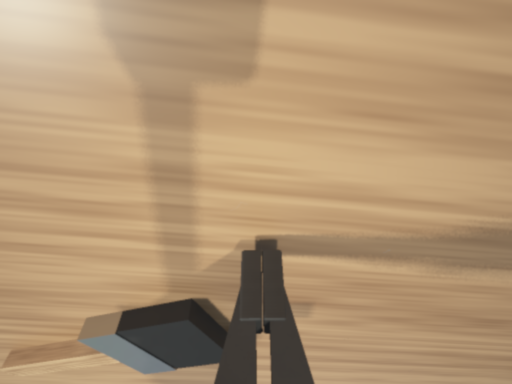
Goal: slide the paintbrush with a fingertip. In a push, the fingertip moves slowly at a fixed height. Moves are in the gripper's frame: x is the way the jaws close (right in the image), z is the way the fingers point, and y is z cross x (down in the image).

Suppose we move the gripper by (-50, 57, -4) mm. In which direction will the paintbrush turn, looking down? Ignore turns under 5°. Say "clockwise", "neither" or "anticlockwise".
neither
